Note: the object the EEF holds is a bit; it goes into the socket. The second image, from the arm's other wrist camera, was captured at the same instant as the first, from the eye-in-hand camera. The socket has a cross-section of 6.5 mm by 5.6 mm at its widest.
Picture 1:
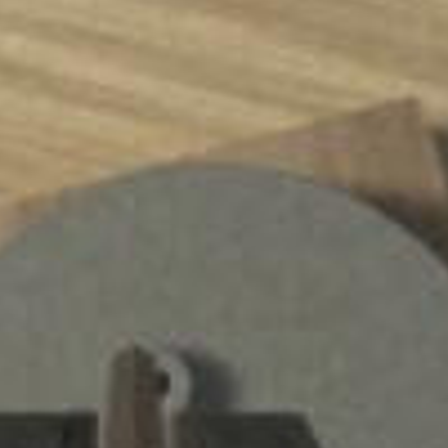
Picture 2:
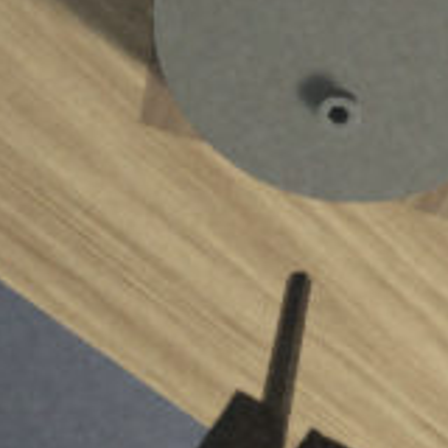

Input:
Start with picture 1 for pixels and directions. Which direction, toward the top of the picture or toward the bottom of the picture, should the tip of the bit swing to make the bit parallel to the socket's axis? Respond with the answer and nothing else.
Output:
Down

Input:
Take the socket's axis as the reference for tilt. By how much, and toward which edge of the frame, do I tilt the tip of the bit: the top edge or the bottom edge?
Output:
5° toward the bottom edge

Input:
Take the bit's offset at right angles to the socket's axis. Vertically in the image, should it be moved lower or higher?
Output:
Lower

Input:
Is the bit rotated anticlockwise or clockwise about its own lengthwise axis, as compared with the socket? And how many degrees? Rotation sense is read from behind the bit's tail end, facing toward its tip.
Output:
Hard to tell from this view: somewhere between 21 deg clockwise and 9 deg anticlockwise. I'd look again from closer, or from another side.

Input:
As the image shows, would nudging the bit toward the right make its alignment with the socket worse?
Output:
No

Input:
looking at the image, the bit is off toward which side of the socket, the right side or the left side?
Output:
the left side
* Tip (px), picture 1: [134, 369]
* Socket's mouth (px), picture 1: [154, 386]
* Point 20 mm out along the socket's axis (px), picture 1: [153, 398]
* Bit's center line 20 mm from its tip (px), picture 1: [134, 405]
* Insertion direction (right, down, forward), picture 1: [0.03, 0.20, 0.98]
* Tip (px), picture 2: [299, 279]
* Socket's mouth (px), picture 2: [337, 115]
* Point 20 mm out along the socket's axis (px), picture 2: [330, 153]
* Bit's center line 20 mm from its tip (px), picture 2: [288, 341]
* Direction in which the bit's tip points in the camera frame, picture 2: [0.14, -0.48, 0.86]
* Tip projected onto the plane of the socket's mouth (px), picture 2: [329, 135]
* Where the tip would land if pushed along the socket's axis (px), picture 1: [144, 340]
